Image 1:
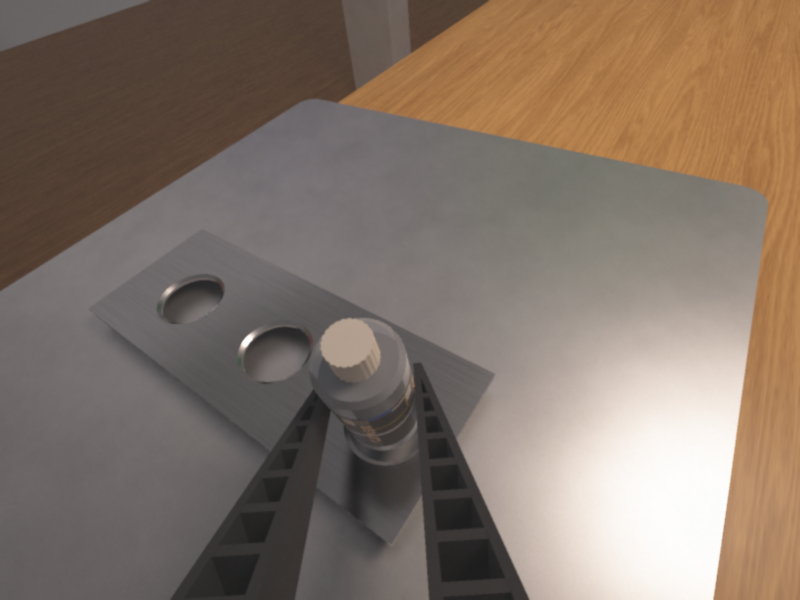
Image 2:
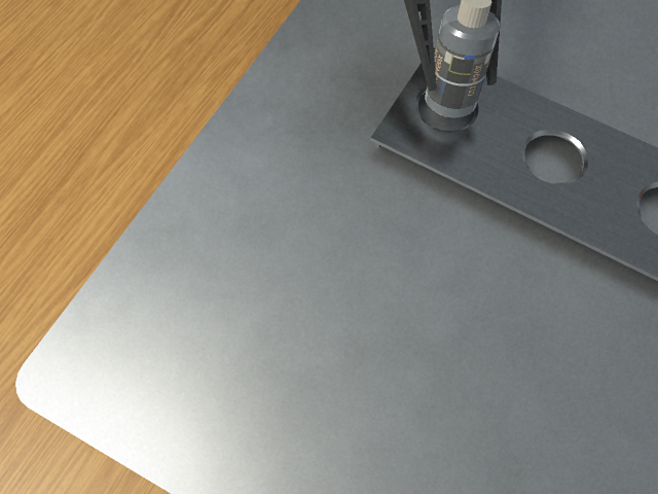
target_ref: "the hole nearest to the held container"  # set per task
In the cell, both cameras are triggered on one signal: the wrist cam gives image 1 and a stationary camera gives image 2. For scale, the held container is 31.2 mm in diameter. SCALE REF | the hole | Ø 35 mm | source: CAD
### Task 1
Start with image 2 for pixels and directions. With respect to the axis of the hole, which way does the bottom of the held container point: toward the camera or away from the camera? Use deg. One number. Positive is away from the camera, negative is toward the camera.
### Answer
-10

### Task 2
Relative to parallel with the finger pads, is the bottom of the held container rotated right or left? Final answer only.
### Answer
Left

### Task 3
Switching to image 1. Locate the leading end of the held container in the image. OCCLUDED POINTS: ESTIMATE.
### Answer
[384, 413]

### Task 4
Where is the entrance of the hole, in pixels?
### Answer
[387, 420]

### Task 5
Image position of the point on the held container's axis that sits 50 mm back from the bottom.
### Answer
[361, 369]

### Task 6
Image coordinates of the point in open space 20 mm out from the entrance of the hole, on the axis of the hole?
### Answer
[382, 397]

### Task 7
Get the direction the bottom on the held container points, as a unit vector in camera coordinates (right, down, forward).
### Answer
[0.12, 0.52, 0.84]

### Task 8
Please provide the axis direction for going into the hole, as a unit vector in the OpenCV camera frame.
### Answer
[0.09, 0.66, 0.75]

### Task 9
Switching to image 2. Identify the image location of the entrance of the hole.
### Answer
[446, 106]

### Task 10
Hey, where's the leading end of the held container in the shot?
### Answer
[450, 102]

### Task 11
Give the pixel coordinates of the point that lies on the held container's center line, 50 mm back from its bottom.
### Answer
[468, 32]

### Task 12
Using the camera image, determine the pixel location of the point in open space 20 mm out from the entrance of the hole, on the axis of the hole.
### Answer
[453, 84]

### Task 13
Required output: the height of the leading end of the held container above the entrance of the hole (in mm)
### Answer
4.7 mm

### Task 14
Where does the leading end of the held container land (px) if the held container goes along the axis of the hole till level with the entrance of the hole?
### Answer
[448, 107]

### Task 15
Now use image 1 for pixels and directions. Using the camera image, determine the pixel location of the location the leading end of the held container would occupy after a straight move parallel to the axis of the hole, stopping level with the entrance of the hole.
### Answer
[385, 418]
